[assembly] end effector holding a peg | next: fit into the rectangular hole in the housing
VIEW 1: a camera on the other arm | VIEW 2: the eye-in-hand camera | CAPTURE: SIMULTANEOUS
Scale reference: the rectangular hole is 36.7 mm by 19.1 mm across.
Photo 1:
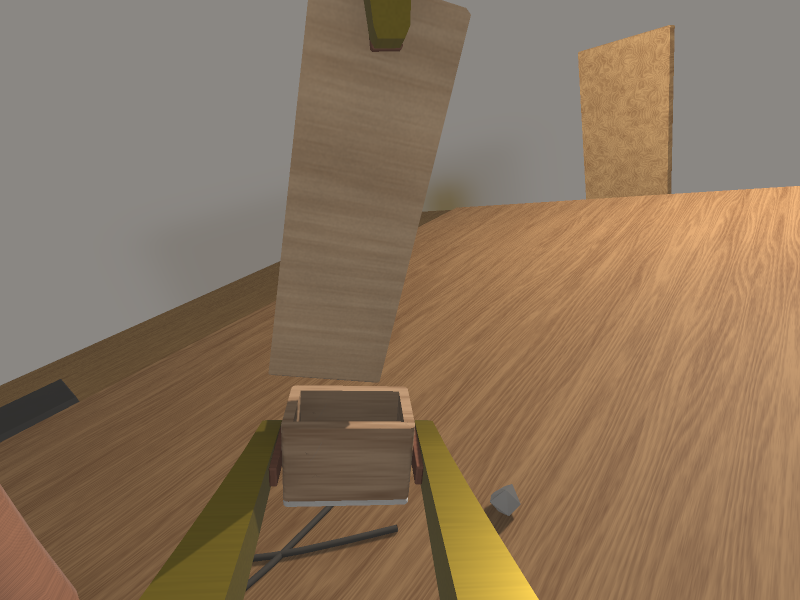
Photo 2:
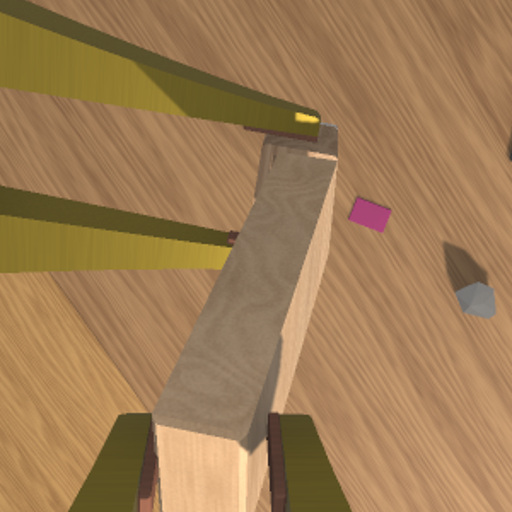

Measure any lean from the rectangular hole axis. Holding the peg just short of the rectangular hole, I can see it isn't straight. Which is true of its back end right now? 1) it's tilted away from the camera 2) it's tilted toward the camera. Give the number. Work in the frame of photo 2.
1
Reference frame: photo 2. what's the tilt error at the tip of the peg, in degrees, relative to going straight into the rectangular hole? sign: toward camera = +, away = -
+7.8°
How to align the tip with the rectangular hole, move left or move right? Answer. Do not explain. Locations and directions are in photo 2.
Left
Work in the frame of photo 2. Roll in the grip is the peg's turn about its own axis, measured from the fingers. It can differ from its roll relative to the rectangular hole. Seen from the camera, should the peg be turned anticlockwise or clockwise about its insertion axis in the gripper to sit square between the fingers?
Clockwise
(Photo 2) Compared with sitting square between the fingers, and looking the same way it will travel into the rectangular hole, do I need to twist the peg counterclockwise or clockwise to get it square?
clockwise
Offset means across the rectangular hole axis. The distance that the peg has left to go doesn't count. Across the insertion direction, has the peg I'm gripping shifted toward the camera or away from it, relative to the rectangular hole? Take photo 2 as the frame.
It has shifted toward the camera.
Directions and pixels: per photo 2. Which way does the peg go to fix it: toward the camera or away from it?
Away from the camera, 9.0 mm.
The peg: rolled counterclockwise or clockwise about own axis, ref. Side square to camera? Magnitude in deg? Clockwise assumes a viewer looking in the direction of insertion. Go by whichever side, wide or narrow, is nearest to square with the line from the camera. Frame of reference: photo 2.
13.5 deg counterclockwise
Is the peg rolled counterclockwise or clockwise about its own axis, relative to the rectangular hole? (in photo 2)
Counterclockwise
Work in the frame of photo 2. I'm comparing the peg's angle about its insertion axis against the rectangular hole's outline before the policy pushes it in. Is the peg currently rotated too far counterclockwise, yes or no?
Yes.
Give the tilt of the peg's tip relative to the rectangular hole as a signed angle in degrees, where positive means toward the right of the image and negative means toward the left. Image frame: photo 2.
+7.7°
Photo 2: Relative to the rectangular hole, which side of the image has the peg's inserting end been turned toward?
Right
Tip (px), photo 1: (324, 364)
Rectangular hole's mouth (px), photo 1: (349, 405)
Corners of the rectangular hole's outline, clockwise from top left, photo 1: (300, 390), (398, 391), (404, 421), (293, 421)
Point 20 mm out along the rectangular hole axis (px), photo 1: (351, 354)
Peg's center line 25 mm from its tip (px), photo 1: (335, 301)
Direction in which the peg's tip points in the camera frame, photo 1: [-0.22, 0.88, 0.42]
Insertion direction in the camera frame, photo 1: [-0.07, 0.94, 0.33]
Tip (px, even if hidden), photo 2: (305, 203)
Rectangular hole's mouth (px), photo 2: (290, 207)
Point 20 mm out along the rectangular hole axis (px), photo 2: (286, 233)
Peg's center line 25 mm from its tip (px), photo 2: (289, 246)
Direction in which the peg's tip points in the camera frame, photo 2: [0.19, -0.53, 0.83]
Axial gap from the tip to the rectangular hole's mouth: 13.8 mm
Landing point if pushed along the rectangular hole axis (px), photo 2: (307, 185)
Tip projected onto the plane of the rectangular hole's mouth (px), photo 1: (324, 398)
